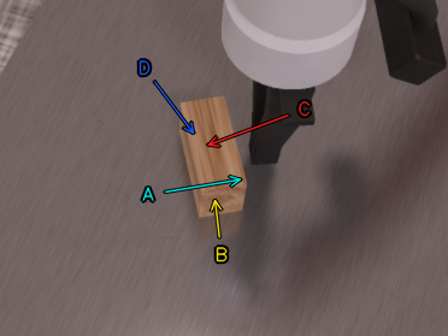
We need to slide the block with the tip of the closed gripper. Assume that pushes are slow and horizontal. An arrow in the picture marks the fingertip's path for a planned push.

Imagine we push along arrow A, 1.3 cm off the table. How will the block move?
It slides, and turns counterclockwise by about 55° (seen from above).
